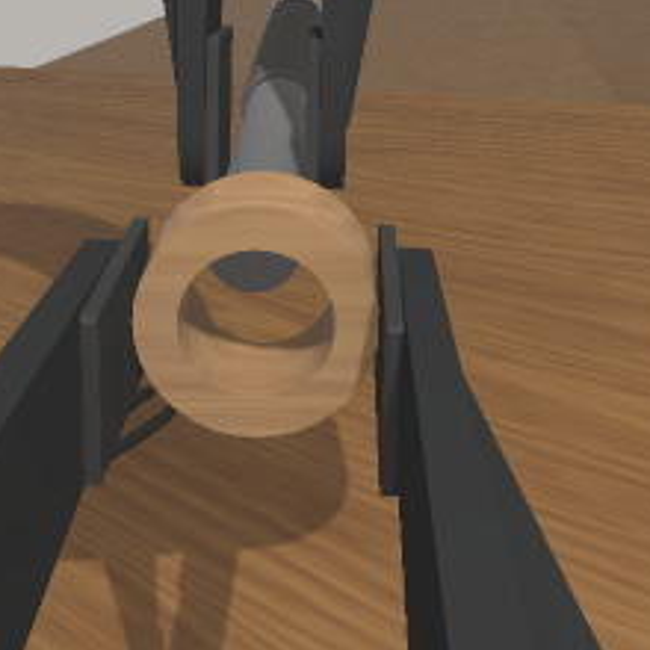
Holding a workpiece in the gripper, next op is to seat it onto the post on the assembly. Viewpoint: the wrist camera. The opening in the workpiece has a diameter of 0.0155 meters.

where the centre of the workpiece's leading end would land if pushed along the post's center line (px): (268,246)
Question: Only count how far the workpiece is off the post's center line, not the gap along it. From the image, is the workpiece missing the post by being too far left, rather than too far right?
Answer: No
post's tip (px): (253,248)
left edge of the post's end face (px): (206,240)
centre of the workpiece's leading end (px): (263,276)
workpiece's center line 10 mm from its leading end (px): (256,324)
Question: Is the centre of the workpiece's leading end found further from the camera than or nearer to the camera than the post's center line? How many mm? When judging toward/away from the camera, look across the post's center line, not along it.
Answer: 0.5 mm nearer
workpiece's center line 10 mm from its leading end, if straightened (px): (256,324)
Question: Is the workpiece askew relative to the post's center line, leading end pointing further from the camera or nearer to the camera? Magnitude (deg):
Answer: 0°
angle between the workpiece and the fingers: 2°
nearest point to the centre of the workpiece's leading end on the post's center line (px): (247,278)
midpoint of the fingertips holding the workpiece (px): (263,289)
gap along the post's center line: 7.4 mm
